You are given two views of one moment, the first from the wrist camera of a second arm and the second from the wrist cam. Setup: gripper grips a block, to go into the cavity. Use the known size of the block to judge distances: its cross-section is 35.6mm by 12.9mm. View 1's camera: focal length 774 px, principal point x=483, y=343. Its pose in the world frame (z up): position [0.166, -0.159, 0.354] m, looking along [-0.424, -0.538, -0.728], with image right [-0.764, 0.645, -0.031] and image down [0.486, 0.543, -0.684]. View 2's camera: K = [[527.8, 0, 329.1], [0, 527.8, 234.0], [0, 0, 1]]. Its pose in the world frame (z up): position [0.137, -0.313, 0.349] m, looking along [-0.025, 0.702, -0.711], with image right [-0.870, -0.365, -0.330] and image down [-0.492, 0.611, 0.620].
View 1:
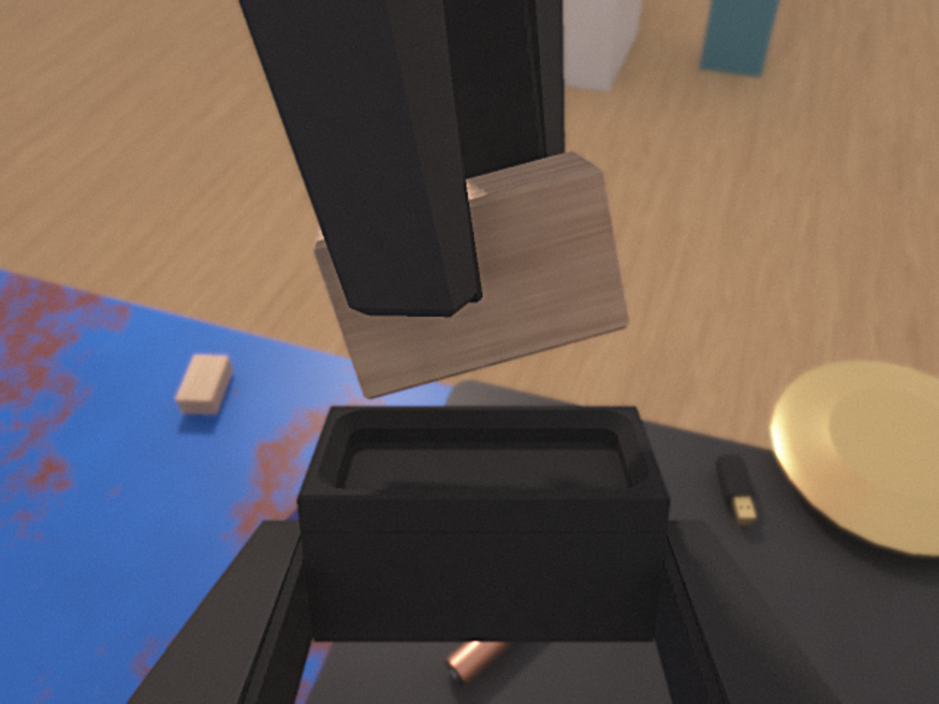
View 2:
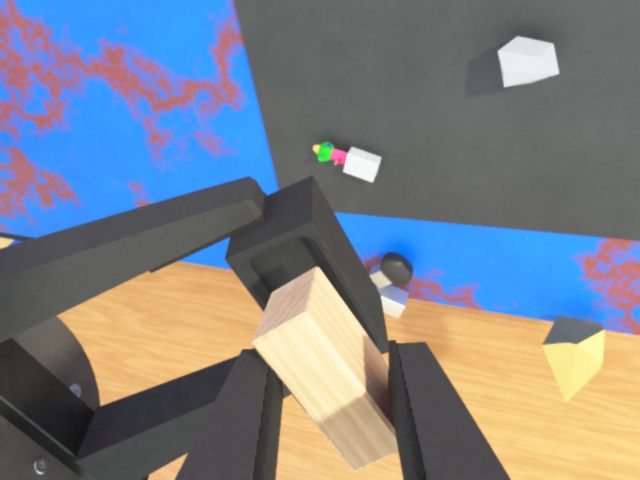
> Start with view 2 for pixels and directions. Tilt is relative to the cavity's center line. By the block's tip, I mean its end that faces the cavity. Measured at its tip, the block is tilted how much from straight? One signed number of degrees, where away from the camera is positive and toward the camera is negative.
+12°
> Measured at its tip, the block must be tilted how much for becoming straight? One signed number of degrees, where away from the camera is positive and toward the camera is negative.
-12°
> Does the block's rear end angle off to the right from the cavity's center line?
no
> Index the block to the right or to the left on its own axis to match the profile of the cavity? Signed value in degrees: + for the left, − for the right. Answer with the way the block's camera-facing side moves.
-8
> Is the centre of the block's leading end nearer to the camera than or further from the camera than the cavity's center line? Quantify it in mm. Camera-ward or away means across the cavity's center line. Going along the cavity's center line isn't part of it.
1.5 mm nearer
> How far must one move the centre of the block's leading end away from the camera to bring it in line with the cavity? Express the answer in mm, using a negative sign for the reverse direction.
1.5
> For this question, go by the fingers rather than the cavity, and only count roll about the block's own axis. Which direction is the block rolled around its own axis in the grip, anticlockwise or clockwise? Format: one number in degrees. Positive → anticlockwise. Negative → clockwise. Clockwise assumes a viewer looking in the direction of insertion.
32
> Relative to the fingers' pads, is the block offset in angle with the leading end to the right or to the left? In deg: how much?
5° right
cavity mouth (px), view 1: x=483, y=445
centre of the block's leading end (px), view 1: x=492, y=347
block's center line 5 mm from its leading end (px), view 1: x=483, y=313
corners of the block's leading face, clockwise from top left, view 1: x=370, y=363, x=601, y=299, x=625, y=328, x=370, y=399
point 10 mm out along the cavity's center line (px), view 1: x=483, y=380
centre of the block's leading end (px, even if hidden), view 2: x=338, y=338
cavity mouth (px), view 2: x=312, y=309
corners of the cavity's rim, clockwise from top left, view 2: x=245, y=265, x=305, y=240, x=372, y=348, x=319, y=367
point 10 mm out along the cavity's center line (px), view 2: x=312, y=337
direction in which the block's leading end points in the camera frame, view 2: [0.08, -0.35, 0.93]
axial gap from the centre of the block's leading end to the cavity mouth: 11.9 mm
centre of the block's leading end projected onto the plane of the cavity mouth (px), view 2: x=336, y=304
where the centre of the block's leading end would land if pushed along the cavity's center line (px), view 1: x=491, y=423
